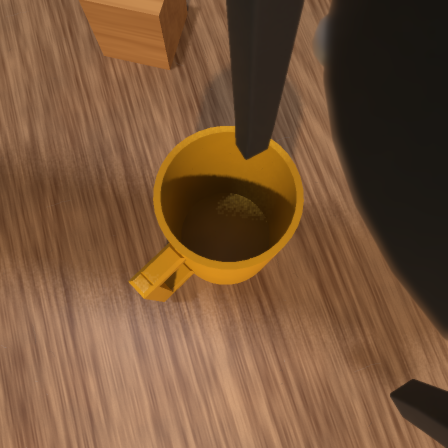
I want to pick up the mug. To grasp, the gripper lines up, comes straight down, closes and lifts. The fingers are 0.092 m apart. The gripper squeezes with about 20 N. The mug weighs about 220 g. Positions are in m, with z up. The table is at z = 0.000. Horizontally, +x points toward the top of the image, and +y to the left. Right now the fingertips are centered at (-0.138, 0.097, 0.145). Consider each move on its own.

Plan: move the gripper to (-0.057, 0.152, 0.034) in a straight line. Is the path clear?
No

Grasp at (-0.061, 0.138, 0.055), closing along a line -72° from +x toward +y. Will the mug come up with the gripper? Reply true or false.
false

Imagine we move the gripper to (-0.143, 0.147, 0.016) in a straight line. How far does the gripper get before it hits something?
About 0.087 m

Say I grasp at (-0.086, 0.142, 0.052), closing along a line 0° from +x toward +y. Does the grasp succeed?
No

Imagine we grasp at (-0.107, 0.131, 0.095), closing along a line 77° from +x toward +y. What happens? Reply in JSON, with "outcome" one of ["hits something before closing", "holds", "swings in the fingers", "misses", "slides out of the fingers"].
{"outcome": "holds"}

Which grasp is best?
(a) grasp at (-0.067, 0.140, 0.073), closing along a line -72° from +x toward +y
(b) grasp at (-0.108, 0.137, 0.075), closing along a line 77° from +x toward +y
(b)
